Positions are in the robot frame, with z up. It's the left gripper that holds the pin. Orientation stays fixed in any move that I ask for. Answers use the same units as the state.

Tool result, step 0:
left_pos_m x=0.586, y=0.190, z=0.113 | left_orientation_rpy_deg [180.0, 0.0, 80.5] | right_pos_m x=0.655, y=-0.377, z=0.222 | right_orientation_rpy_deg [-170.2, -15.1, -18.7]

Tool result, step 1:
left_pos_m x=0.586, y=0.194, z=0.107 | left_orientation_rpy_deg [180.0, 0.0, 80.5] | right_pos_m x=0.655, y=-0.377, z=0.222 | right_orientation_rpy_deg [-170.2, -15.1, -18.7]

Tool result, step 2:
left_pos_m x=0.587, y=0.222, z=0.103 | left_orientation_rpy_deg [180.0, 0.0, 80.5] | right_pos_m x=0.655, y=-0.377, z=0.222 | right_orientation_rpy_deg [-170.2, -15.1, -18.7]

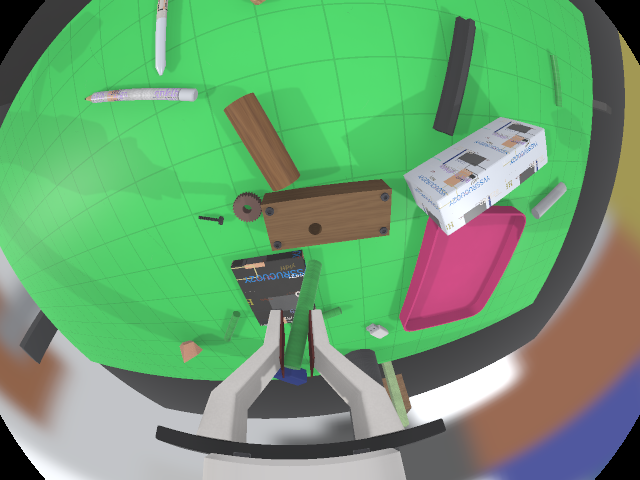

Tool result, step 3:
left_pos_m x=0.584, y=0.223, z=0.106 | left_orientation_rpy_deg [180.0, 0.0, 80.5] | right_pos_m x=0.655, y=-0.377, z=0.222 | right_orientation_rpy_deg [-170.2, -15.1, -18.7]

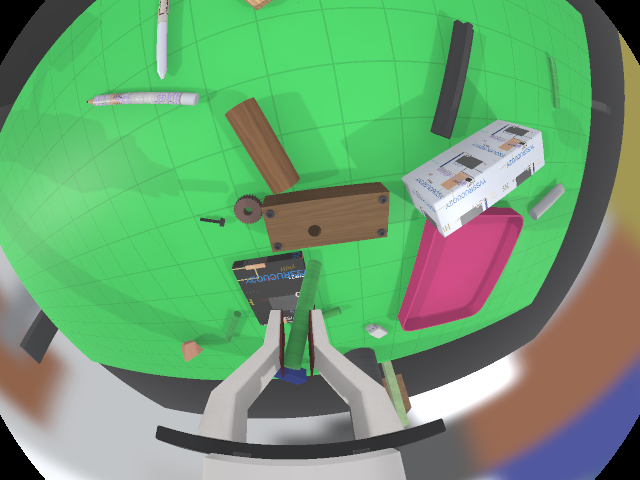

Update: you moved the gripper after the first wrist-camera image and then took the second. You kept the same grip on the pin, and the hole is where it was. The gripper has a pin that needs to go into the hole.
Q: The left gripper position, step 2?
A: x=0.587, y=0.222, z=0.103

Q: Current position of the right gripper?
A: x=0.655, y=-0.377, z=0.222

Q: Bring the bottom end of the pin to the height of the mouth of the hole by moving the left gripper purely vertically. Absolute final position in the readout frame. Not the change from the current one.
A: x=0.584, y=0.223, z=0.066

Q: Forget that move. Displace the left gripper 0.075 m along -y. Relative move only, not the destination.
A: x=0.000, y=-0.075, z=0.000
